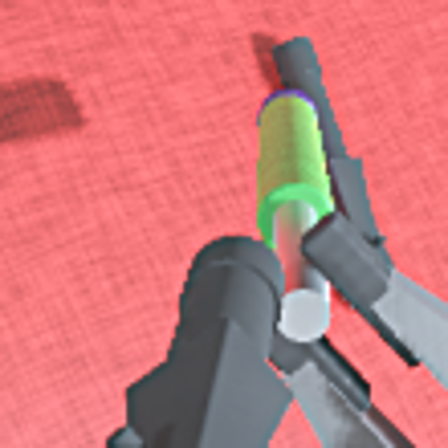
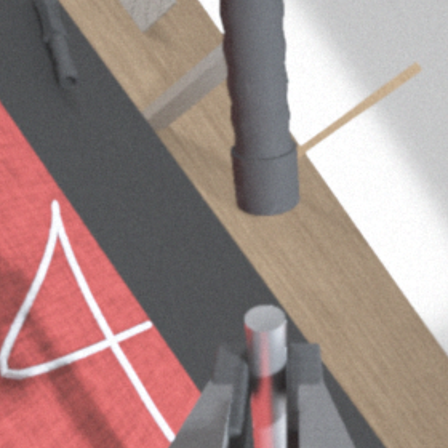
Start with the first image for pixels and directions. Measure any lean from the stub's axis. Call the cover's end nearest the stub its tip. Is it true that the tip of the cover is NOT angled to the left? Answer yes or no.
yes

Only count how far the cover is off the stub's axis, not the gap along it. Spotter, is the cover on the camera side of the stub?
Yes

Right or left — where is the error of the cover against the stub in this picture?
Left
